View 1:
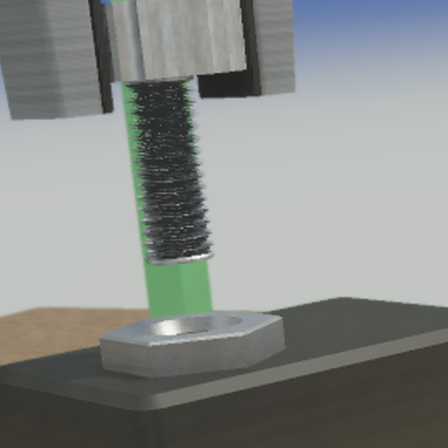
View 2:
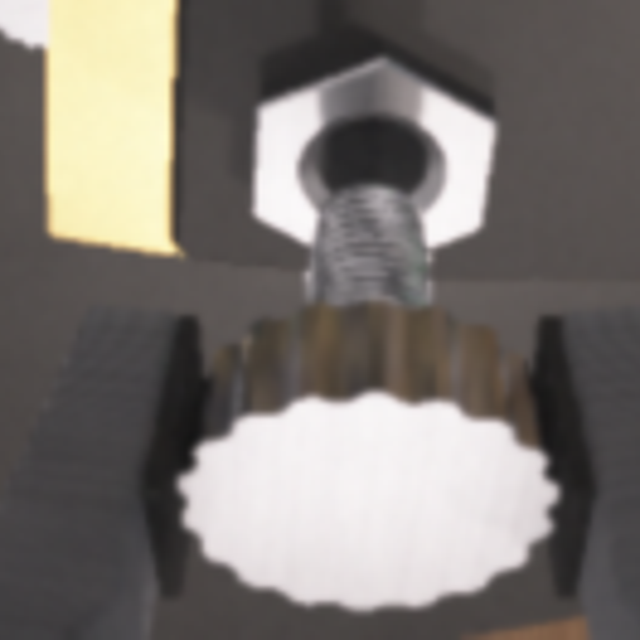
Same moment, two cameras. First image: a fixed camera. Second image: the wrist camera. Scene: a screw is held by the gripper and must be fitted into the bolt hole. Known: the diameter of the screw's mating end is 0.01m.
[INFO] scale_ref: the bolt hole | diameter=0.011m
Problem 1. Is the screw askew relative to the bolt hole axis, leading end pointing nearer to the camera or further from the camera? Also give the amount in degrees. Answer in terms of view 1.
0 deg

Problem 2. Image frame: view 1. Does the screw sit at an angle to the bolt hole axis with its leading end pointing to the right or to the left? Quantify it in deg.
0 deg

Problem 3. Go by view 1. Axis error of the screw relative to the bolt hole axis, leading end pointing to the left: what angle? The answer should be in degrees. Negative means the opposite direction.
0
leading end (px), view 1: [180, 260]
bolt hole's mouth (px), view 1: [191, 325]
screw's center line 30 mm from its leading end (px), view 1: [153, 36]
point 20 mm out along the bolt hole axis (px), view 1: [174, 181]
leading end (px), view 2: [369, 225]
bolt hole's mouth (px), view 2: [372, 173]
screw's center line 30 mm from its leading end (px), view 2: [368, 467]
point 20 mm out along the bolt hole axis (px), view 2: [373, 302]
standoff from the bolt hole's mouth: 9 mm
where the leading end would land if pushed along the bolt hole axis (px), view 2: [369, 170]
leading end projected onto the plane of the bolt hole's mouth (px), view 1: [188, 325]
